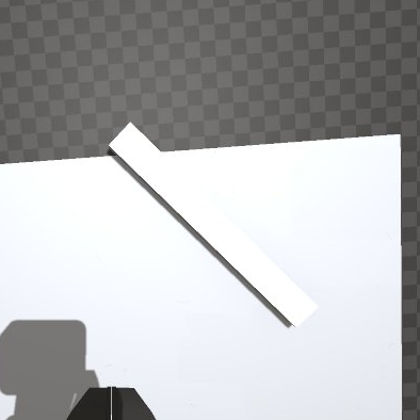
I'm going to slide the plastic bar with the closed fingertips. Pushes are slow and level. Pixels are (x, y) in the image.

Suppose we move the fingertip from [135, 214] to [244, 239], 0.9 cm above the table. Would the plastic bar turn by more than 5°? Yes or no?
No
